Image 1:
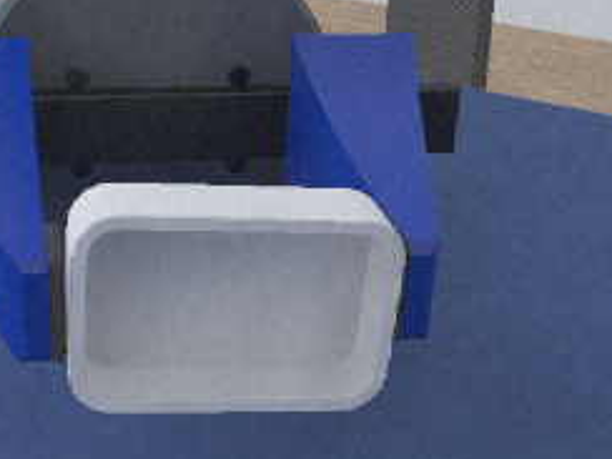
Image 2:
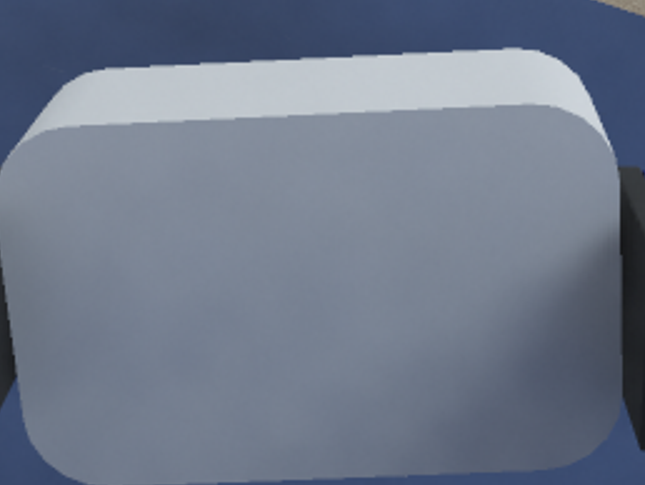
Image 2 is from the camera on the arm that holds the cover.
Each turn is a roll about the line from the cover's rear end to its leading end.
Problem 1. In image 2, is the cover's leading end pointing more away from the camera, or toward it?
Away

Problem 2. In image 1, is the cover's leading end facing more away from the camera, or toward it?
Toward

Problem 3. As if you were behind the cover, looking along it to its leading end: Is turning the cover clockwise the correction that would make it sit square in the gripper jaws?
Yes

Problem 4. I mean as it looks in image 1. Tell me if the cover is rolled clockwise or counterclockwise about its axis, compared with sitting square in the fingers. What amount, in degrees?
3.3° clockwise
